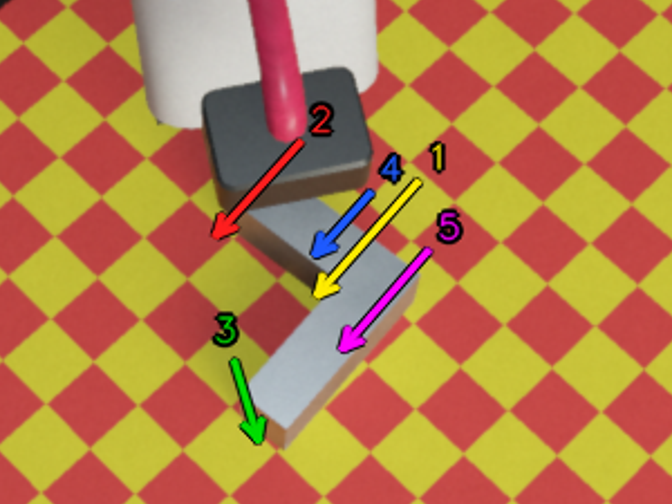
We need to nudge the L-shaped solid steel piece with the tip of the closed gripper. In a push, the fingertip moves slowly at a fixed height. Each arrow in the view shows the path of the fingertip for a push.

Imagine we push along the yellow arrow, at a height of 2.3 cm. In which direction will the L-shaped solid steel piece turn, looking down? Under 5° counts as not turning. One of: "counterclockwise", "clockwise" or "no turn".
no turn
